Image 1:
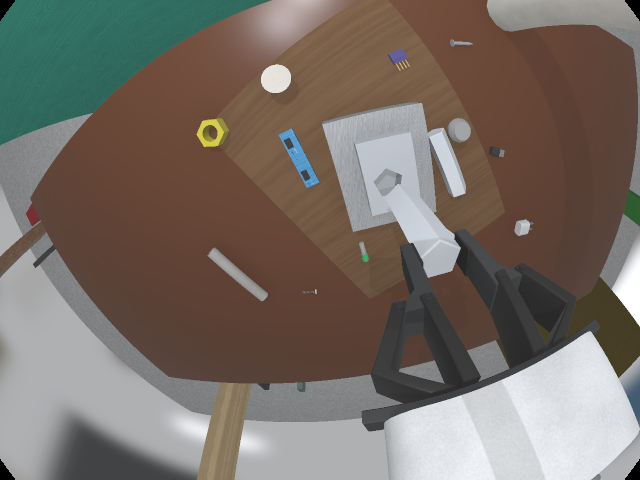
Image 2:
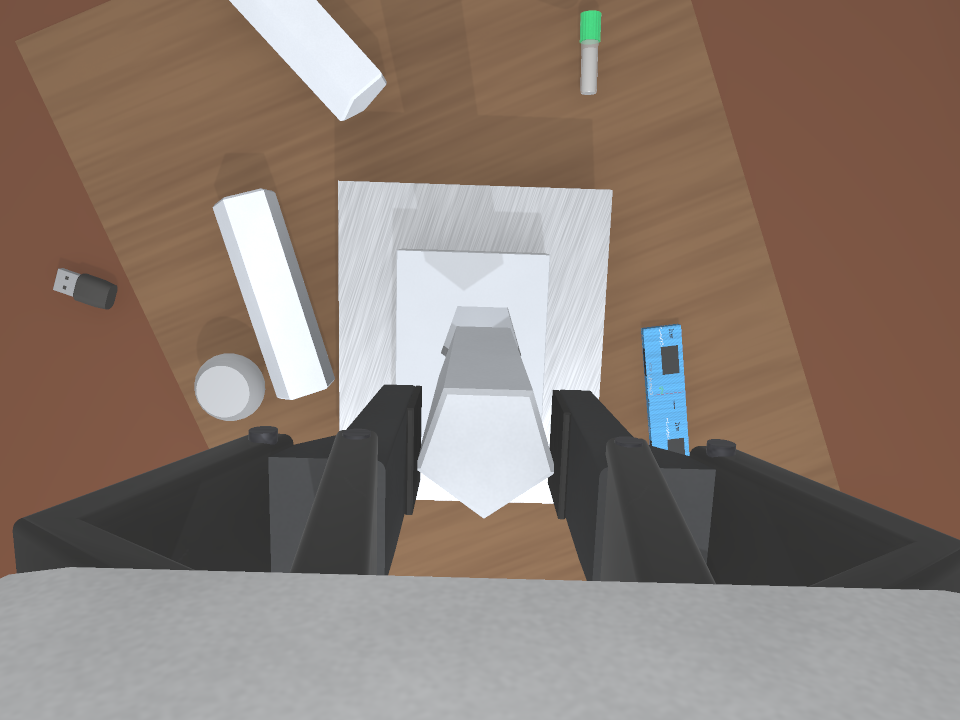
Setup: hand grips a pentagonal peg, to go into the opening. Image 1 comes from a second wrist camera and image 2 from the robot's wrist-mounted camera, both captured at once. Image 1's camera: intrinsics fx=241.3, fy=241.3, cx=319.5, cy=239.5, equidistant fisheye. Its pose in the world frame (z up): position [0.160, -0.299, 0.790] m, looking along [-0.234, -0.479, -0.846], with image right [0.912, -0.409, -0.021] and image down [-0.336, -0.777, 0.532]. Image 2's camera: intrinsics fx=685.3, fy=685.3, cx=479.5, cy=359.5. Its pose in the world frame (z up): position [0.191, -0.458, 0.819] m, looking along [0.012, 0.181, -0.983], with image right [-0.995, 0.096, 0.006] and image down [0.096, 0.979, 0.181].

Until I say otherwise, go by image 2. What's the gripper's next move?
It's lined up and straight, so push it straight in.

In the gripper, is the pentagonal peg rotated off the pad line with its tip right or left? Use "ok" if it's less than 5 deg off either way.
ok

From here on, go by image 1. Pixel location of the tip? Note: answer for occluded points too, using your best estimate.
[400, 198]

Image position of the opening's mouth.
[388, 182]

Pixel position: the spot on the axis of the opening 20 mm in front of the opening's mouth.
[392, 188]

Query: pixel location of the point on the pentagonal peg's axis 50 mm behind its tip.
[415, 221]

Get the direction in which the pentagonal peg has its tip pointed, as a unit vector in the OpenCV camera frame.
[0.02, -0.53, 0.85]

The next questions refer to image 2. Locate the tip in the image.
[482, 362]

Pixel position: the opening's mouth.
[481, 341]

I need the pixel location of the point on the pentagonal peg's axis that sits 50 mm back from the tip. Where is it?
[483, 393]

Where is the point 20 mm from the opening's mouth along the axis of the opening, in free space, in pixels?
[481, 348]

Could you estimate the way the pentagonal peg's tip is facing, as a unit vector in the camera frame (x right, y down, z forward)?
[-0.01, -0.18, 0.98]

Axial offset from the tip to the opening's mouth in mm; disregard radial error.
Can't tell exactly from this far: about 45 to 77 mm. A closer look would settle it.

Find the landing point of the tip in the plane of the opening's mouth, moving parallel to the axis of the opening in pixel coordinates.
[481, 341]

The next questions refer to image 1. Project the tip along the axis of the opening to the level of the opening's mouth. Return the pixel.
[388, 182]
